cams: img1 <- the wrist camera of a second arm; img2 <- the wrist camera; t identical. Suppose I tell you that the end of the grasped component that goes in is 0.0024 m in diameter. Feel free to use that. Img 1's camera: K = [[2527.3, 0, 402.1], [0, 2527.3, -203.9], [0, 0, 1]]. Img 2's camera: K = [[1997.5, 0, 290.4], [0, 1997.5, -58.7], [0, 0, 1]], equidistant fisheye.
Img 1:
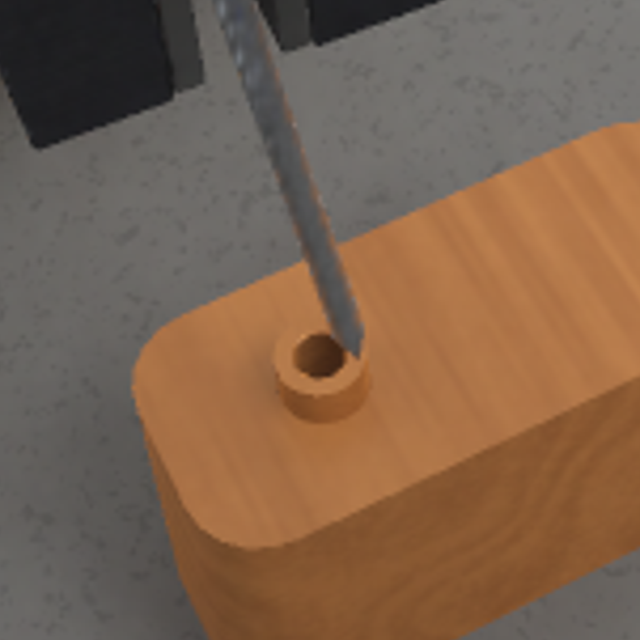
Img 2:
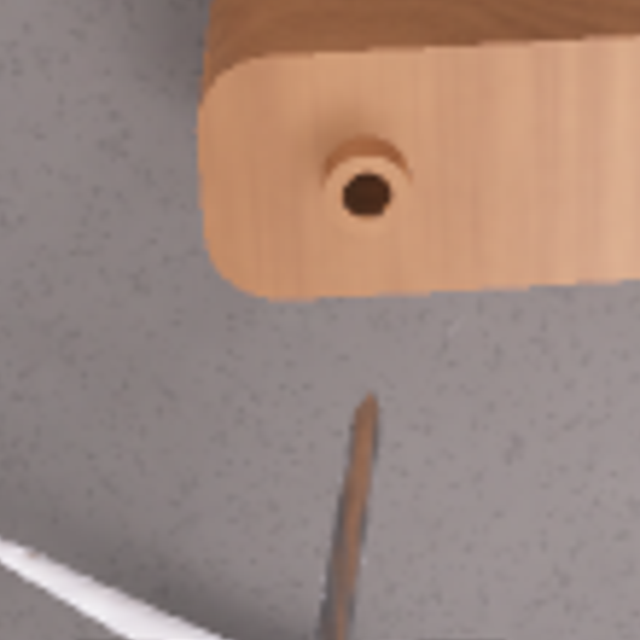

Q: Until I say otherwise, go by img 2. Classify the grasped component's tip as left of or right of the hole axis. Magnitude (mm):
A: left, 0.9 mm
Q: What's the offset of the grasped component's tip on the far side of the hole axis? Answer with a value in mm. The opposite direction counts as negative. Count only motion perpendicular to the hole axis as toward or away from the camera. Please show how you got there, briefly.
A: Img 2: leading end at [371, 393], hole at [367, 196]
Img 1: leading end at [357, 357], hole at [320, 354]
Let g be the gap along the axis, d the offset away from img 2's camera, and s the offset to the right in img 2
s ≈ -0.9 mm
In img 2 it looks 15.6 mm out along the axis: 0.42 g + 0.91 d + 0.01 s = 15.6
In img 1 it looks -0.6 mm out along the axis: 0.55 g - 0.79 d + 0.28 s = -0.6
Solving: g = 14.4 mm, d = 10.5 mm
Answer: 10.5
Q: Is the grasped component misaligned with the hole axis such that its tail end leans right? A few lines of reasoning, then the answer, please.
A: Leading end at [371, 393]
30 mm back along its center line: [336, 613]
If it were straight, that would be at [387, 619]
The difference has a component of 50.4 px left
At about 15.25 px/mm, that's 50.4 / 15.25 = 3.3 mm
Its tail end leans asin(3.3 / 30) = 6° that way, so its leading end points right
Answer: no
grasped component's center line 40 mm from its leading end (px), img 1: [236, 12]
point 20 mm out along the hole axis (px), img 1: [296, 201]
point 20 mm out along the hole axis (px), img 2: [376, 307]
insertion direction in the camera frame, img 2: [0.00, -0.30, 0.96]
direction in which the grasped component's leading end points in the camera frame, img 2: [0.11, -0.28, 0.95]
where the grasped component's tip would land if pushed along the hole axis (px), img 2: [365, 308]
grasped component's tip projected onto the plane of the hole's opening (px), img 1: [372, 463]
